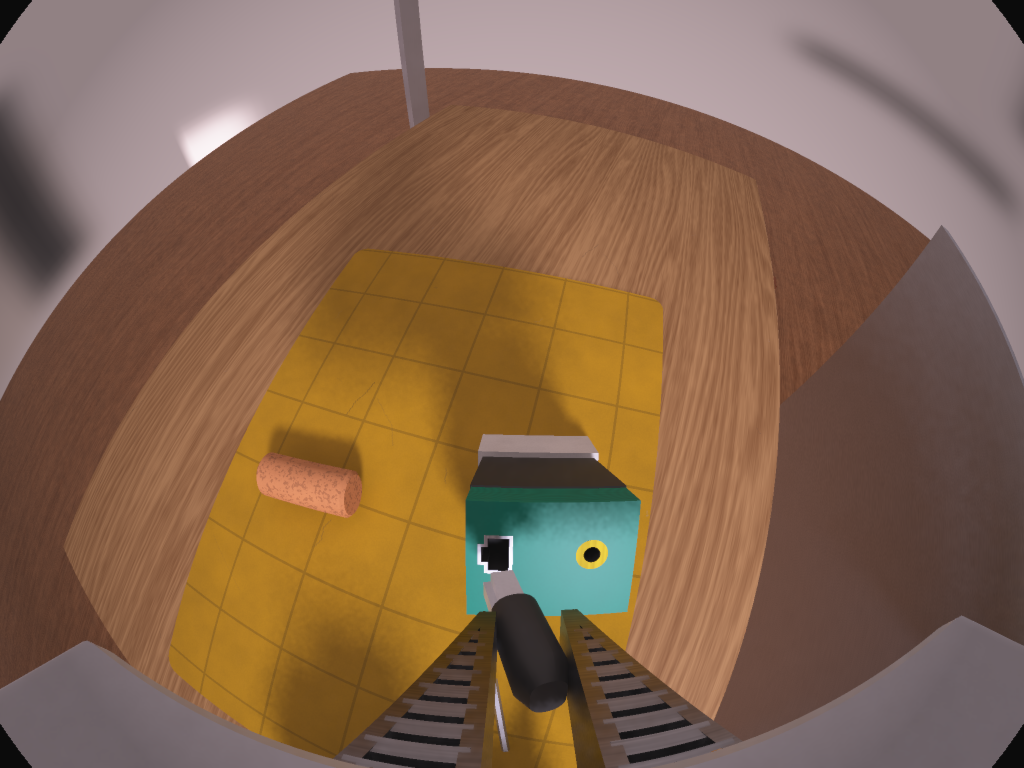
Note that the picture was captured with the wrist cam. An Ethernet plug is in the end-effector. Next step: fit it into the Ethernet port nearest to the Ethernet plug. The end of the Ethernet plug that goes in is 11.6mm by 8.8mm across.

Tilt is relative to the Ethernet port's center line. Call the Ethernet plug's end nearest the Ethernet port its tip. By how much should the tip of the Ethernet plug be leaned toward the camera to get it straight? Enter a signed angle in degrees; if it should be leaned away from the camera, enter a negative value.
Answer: -6°
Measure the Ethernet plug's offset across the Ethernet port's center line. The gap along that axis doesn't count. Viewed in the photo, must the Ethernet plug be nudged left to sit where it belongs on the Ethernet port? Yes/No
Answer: Yes
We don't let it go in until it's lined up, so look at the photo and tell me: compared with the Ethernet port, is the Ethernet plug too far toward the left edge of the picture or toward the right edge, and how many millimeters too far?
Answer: Toward the right edge, 2 mm
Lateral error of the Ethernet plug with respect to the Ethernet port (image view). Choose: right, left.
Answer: Right
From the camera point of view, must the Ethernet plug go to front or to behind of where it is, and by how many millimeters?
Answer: To front, 2 mm
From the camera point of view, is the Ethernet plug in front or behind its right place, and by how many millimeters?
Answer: Behind, 2 mm
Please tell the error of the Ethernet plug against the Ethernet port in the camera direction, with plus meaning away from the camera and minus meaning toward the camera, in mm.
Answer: +2 mm
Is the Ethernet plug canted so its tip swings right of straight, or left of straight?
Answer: Left
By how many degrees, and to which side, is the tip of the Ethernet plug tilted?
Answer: 15° to the left
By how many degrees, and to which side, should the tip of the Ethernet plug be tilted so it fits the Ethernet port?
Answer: 15° to the right
